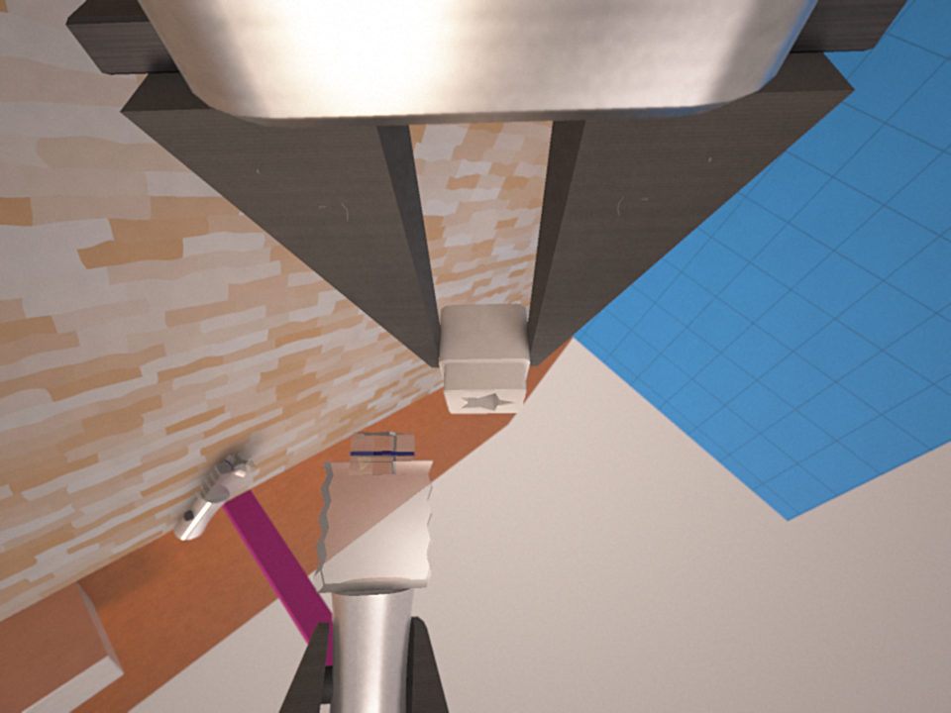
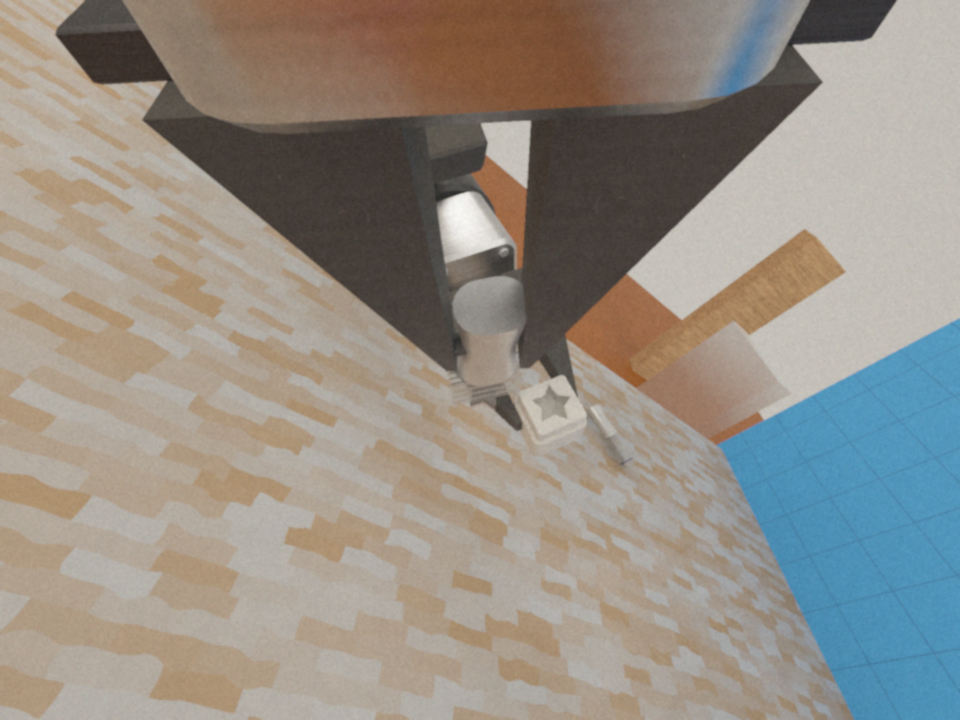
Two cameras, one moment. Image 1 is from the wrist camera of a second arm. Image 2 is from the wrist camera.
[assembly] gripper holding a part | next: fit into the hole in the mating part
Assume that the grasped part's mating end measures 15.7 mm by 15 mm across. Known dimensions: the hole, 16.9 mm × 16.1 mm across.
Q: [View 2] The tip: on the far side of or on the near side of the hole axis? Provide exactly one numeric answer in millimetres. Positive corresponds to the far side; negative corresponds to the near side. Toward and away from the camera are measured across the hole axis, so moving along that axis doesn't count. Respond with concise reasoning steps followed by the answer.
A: View 2: tip at [483, 394], hole at [552, 403]
View 1: tip at [381, 434], hole at [484, 403]
Let g be the gap along the axis, d the offset away from view 2's camera, and s the offset to the right in view 2
s ≈ -28.1 mm
In view 2 it looks -4.2 mm out along the axis: 0.41 g + 0.89 d + 0.18 s = -4.2
In view 1 it looks 7.4 mm out along the axis: 0.95 g - 0.26 d + 0.15 s = 7.4
Solving: g = 11.1 mm, d = -4.1 mm
Answer: -4.1
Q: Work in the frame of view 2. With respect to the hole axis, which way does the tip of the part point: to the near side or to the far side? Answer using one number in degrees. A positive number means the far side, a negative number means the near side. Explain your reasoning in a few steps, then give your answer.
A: If it were straight, the part would be seen about 25° from end-on
It's seen about 17° from end-on
Its rear end leans 25 - 17 = 8° to the near side, so its tip points to the far side
Answer: 8
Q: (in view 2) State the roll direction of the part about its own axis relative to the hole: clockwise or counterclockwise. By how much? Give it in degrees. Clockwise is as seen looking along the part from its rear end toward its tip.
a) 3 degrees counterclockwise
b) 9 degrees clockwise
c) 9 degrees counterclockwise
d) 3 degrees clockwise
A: b
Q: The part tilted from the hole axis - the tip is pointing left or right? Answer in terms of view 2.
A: left
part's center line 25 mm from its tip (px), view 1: [376, 540]
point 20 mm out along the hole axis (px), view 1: [486, 474]
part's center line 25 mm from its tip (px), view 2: [485, 372]
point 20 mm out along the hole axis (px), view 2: [558, 382]
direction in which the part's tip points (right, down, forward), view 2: [-0.02, 0.37, 0.93]
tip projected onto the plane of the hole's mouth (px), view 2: [484, 405]
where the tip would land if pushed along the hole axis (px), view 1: [385, 392]
